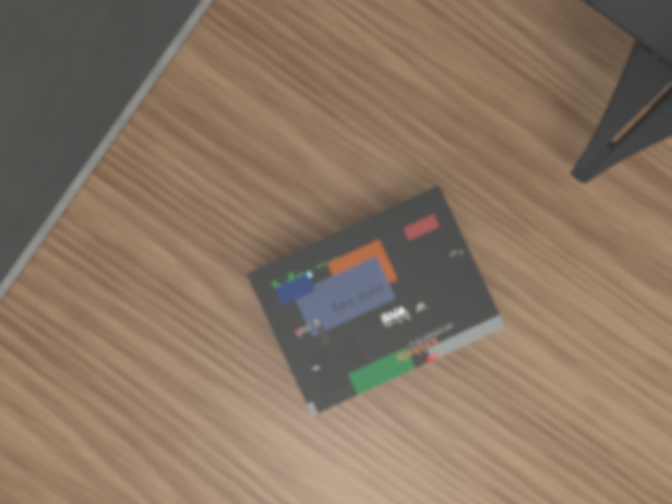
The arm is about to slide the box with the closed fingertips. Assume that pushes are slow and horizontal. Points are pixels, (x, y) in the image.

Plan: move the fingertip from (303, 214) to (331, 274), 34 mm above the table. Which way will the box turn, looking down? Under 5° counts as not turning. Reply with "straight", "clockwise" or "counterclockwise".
counterclockwise
